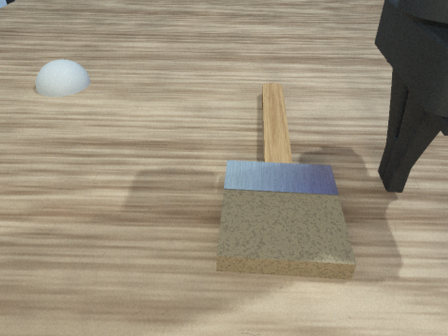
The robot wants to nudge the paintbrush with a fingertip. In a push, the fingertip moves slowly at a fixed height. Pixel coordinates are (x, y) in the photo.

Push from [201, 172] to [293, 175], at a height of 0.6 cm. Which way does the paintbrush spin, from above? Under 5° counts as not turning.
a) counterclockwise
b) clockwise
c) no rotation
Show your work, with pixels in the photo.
In the photo, it goes mostly right.
The center of mass is at [278, 174].
The push's line passes through the center of mass.
Pushing right, through the center of mass, slides it with almost no turn.
Answer: c
